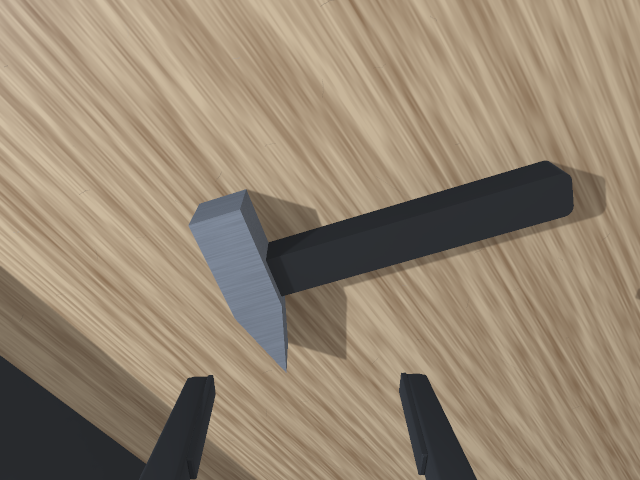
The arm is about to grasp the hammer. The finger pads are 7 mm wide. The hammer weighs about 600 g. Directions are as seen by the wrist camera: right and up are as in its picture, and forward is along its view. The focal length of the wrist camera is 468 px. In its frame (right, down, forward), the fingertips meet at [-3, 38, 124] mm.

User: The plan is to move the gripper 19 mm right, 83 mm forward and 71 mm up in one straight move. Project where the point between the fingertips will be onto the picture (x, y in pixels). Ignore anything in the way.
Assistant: [355, 164]

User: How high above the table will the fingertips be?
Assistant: 49 mm

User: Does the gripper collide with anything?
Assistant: No.
